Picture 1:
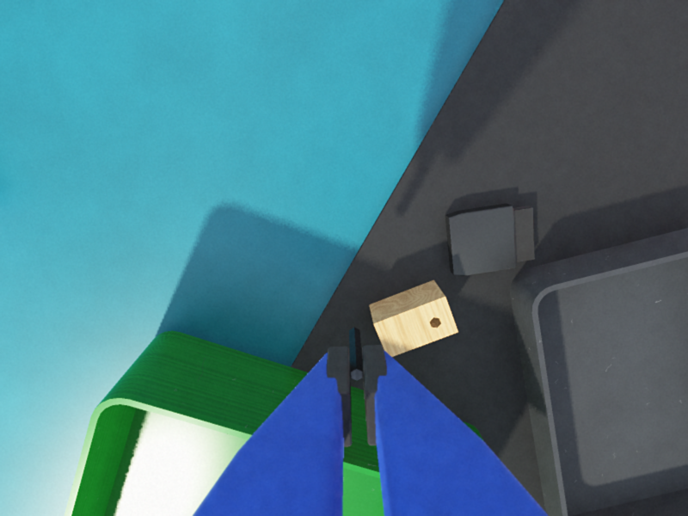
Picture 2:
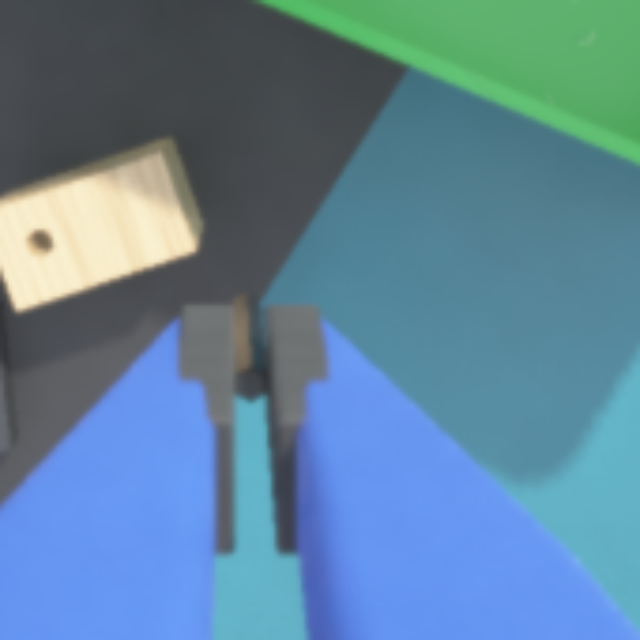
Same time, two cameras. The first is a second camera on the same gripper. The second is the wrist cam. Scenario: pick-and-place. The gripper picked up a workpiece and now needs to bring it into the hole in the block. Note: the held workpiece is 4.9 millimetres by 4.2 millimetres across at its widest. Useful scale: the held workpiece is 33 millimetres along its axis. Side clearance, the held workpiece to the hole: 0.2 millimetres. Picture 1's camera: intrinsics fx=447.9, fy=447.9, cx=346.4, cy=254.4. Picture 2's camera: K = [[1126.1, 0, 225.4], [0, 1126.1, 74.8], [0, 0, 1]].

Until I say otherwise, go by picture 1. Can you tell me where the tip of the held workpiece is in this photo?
[354, 332]

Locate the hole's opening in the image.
[435, 322]

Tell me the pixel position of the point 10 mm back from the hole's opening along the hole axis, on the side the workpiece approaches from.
[440, 332]

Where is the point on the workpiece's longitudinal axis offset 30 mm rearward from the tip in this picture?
[356, 369]

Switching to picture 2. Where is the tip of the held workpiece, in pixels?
[246, 305]

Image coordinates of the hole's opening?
[39, 243]

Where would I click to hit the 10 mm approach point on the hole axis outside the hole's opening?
[27, 256]

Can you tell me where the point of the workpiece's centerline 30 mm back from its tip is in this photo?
[250, 376]

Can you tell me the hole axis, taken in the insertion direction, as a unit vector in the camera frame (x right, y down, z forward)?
[0.03, -0.07, 1.00]

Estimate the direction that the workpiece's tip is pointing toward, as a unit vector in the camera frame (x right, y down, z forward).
[0.00, -0.10, 0.99]

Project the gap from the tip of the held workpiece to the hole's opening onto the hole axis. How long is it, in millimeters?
17 mm

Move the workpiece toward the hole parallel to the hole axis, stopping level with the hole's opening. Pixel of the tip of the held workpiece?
[247, 277]

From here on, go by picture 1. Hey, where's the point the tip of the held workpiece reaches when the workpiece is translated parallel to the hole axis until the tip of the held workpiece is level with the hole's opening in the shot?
[352, 315]

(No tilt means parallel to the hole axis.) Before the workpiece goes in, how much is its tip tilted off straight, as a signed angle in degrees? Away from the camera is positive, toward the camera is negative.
+2°

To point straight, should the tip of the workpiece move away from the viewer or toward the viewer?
toward

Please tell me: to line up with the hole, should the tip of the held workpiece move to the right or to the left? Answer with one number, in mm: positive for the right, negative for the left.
+33

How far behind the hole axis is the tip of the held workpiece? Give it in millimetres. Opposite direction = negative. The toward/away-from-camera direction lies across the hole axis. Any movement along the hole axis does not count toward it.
-16

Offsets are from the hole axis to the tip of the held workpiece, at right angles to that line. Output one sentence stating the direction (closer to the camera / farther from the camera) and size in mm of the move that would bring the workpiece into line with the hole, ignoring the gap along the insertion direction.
Move it 16 mm farther from the camera.

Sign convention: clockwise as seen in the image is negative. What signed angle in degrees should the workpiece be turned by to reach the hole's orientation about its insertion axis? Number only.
19

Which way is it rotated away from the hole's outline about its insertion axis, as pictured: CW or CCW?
CW
